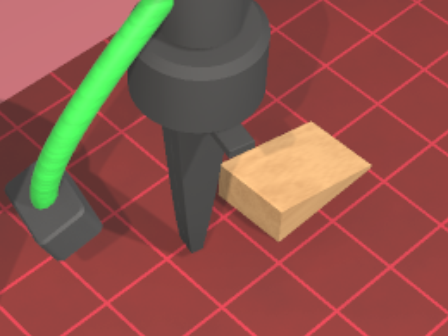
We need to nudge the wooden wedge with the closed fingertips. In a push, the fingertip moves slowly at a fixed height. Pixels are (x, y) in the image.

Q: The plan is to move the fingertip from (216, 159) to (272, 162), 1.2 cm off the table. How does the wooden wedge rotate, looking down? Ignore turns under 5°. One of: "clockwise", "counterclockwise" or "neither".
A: clockwise
